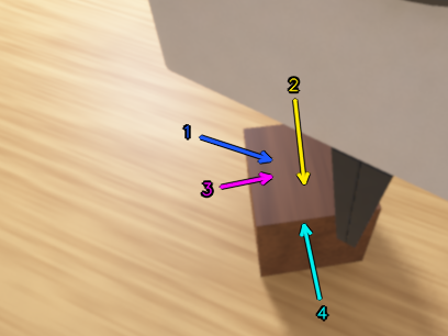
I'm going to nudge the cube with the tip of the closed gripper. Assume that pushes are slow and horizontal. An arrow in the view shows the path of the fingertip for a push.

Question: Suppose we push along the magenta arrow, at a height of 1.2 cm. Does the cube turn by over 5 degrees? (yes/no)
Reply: yes
